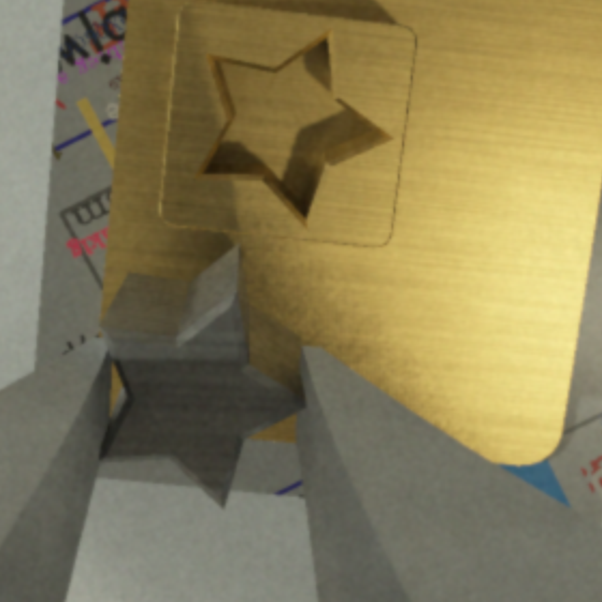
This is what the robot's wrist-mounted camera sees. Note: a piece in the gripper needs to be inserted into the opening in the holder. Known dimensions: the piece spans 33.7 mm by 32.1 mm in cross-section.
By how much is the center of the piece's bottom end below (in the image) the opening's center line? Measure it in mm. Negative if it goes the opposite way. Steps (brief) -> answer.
Leading end at (204, 330), opening at (286, 127)
Gap along the axis ≈ 11.1 mm
Pushed straight in, it lands at (208, 313)
Its miss has a component of 185.6 px toward the bottom of the picture
Scale that way ≈ 5.09 px/mm
Offset = 185.6 / 5.09 = 36.5 mm
Final answer: 36.5
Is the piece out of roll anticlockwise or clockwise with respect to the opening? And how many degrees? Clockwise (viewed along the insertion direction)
3 deg anticlockwise
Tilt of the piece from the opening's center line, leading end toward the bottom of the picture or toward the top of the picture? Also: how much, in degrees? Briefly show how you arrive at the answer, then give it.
Leading end at (204, 330)
30 mm back along its center line: (197, 377)
If it were straight, that would be at (192, 386)
The difference has a component of 9.5 px toward the top of the picture
At about 6.04 px/mm, that's 9.5 / 6.04 = 1.6 mm
Its back end leans asin(1.6 / 30) = 3° that way, so its leading end points toward the bottom of the picture
Final answer: 3 deg down
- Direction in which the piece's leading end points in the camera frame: [-0.06, -0.11, 0.99]
